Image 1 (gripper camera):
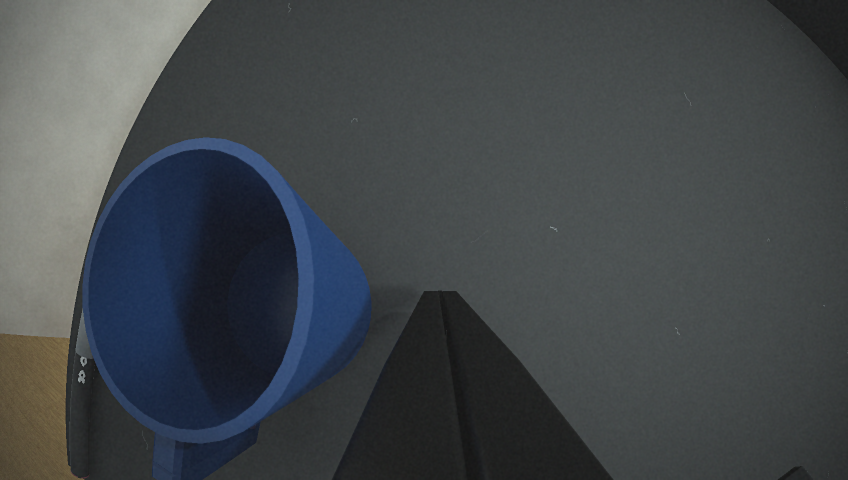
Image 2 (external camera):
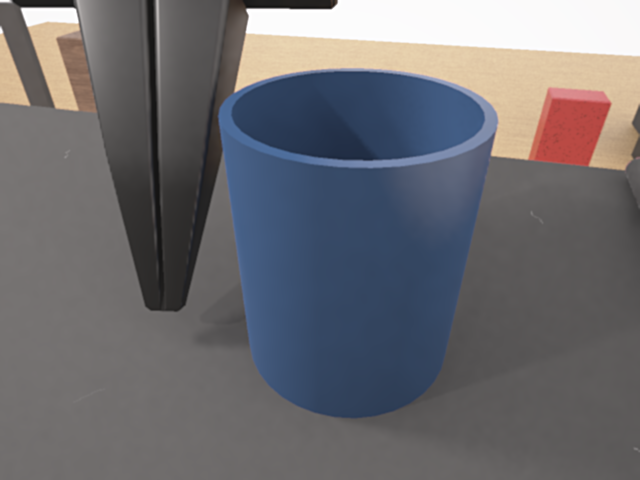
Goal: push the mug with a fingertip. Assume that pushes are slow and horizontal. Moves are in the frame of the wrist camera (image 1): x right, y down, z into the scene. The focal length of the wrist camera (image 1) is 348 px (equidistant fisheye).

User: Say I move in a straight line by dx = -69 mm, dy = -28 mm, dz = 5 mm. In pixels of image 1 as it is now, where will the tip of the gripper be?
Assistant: [292, 232]

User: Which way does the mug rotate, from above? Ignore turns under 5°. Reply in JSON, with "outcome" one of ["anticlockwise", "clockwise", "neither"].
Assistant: {"outcome": "anticlockwise"}

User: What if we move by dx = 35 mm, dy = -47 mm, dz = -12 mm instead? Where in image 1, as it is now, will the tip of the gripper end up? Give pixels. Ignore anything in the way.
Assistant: [524, 185]

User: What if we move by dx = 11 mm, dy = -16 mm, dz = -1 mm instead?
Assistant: [465, 258]

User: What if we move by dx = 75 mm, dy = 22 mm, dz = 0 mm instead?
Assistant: [592, 334]
